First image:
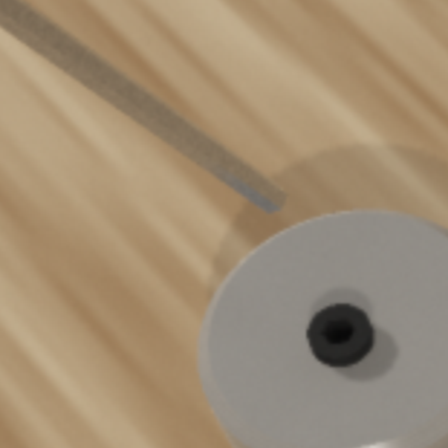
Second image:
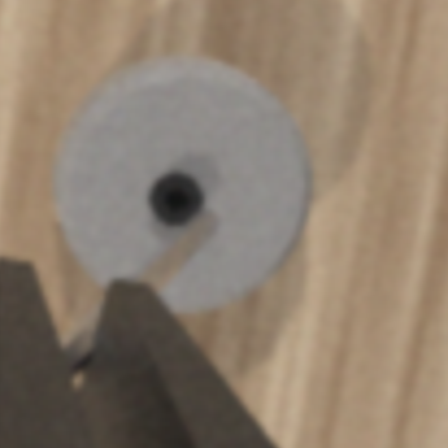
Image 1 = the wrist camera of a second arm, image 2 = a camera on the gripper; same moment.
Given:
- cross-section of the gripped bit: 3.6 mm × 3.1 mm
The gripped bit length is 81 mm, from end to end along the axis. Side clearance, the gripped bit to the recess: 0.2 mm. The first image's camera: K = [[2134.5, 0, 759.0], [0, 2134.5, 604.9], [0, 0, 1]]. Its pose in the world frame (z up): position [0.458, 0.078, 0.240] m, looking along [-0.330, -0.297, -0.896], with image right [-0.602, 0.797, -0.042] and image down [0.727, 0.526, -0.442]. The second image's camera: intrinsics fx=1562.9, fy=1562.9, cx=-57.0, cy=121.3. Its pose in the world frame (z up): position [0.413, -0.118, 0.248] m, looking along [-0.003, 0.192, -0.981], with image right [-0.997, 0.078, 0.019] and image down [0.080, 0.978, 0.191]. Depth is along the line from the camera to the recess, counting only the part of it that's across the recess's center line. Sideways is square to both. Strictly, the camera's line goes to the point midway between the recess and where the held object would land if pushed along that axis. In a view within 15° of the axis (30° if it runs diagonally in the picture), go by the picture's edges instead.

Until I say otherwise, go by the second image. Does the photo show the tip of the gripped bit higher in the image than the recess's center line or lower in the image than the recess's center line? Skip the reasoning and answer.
Higher
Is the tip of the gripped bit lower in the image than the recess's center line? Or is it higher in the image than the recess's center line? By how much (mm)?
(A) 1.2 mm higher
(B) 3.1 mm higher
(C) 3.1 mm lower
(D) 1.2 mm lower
B
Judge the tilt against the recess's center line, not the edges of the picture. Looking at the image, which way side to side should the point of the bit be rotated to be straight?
Left
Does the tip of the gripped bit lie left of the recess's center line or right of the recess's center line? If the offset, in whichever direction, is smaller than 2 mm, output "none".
none
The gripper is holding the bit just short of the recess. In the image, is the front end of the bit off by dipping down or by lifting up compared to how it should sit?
down
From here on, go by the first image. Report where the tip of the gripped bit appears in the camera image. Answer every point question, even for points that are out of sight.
(274, 200)
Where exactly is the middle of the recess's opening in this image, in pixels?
(338, 330)
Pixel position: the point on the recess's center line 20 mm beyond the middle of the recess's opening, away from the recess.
(300, 233)
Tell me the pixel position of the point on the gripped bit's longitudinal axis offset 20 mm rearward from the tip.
(173, 128)
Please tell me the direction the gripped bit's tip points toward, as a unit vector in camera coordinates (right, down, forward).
[0.32, 0.20, 0.92]
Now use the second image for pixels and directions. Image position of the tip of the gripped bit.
(207, 221)
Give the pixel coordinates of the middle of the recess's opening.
(177, 201)
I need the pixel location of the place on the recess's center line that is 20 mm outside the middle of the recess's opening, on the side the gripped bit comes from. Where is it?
(201, 236)
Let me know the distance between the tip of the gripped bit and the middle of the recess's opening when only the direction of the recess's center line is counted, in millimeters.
23.7 mm
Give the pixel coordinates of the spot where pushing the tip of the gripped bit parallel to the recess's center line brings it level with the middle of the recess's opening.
(178, 181)
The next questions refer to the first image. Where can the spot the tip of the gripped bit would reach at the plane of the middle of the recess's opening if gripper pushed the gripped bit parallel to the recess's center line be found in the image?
(321, 317)
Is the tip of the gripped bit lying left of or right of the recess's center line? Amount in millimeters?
Left, 1.3 mm
